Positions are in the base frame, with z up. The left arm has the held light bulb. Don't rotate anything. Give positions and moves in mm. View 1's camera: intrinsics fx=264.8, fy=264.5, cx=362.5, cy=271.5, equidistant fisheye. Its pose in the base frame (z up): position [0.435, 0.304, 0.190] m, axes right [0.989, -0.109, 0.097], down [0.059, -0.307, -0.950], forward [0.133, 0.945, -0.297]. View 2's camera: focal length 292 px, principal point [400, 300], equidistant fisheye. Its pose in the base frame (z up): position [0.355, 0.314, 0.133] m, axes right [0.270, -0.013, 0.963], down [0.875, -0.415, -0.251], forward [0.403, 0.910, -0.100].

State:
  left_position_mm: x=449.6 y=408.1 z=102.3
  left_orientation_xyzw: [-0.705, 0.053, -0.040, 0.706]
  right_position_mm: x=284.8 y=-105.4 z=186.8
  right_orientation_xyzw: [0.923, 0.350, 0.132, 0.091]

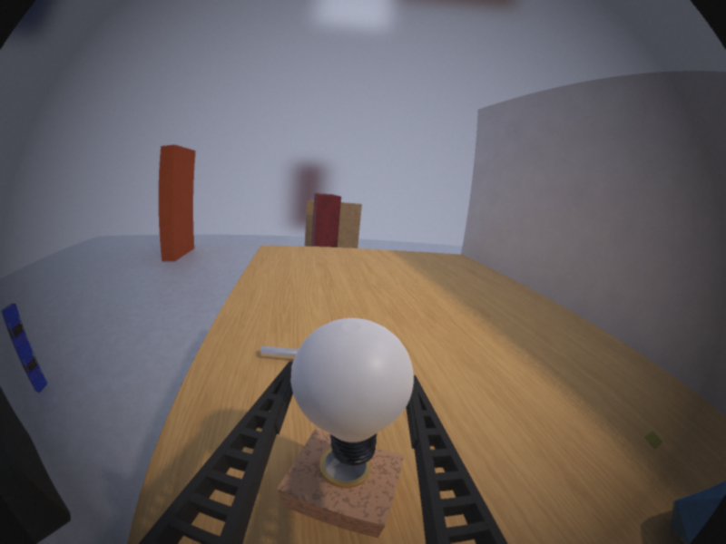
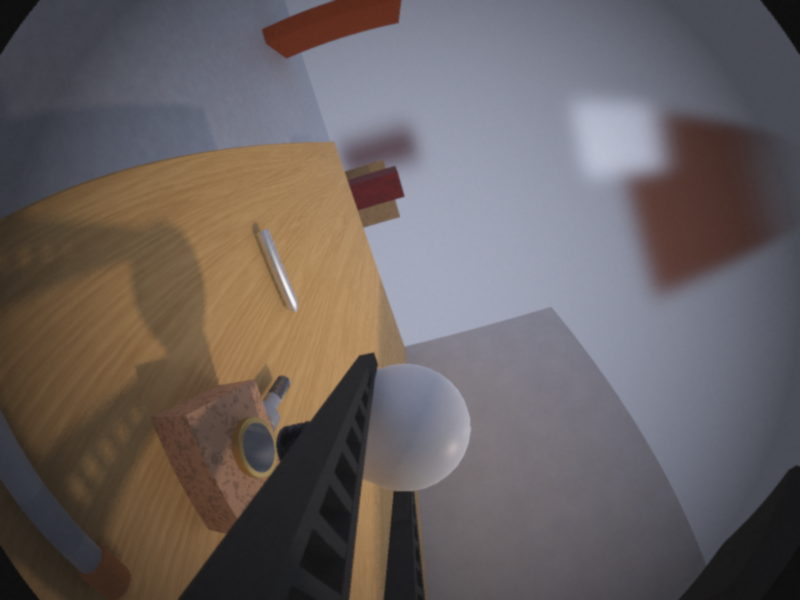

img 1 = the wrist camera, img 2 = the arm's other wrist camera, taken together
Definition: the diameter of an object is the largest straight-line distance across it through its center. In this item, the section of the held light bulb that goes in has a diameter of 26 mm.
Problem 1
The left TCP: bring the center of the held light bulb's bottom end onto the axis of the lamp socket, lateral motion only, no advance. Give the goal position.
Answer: x=445.7 y=407.7 z=102.3
